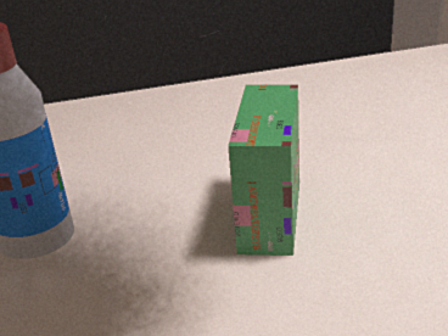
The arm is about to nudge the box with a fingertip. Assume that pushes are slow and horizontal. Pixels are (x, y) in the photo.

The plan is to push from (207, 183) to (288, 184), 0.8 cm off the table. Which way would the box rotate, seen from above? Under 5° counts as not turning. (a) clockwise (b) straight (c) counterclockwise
a

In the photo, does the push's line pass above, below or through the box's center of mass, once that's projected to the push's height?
Above it

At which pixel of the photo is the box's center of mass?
(268, 167)
